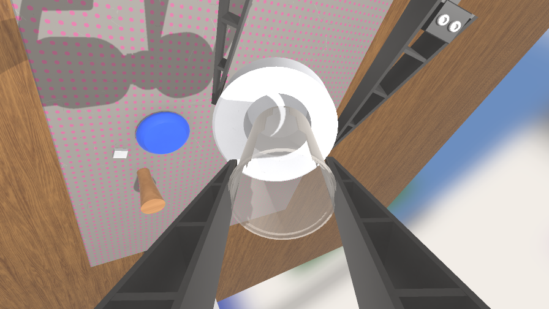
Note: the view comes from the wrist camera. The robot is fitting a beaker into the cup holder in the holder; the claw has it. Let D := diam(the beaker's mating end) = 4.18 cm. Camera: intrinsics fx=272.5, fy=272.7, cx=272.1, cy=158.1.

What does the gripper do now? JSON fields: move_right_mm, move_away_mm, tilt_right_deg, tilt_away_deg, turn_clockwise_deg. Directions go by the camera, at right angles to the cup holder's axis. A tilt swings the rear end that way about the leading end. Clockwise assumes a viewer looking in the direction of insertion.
{"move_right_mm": -2.7, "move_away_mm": -3.9, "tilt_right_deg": 0, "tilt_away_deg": 3, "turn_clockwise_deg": 0}
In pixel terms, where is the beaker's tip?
(281, 134)
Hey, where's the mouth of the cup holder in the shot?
(277, 126)
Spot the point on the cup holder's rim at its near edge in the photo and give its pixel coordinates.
(276, 93)
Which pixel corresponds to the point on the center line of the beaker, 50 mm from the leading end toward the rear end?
(281, 171)
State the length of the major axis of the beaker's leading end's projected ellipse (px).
60 px
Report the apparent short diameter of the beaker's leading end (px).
55 px
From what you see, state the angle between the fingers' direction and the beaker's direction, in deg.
1 deg
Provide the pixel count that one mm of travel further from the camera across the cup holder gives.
1.3
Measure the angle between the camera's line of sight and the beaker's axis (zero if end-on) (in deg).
23 deg
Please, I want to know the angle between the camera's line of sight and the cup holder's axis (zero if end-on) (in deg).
25 deg
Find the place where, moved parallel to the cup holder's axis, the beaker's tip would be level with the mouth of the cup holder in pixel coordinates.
(281, 131)
